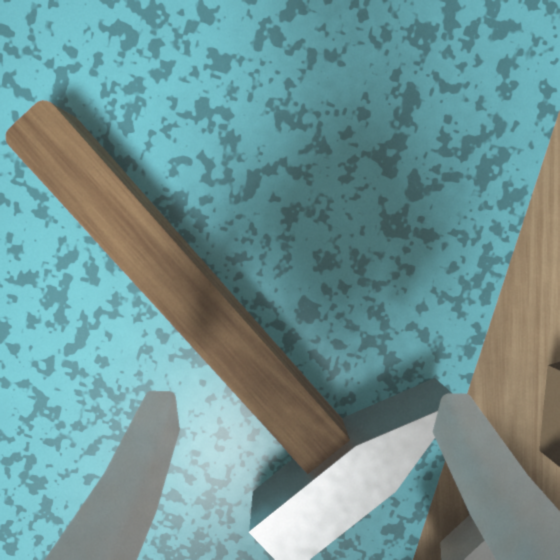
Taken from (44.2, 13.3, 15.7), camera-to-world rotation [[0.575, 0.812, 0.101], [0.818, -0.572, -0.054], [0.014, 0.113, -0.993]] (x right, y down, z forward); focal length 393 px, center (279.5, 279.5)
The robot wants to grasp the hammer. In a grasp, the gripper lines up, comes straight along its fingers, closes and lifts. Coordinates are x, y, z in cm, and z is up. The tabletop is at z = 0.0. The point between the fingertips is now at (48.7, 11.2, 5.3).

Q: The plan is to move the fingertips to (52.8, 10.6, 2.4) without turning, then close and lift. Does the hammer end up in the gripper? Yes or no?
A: No

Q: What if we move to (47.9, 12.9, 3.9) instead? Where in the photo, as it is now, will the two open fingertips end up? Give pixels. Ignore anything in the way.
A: (217, 341) and (449, 343)

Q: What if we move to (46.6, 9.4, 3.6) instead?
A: (103, 369) and (331, 371)

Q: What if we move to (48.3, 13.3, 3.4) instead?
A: (237, 341) and (461, 343)

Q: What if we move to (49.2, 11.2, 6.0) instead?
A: (180, 441) and (457, 443)
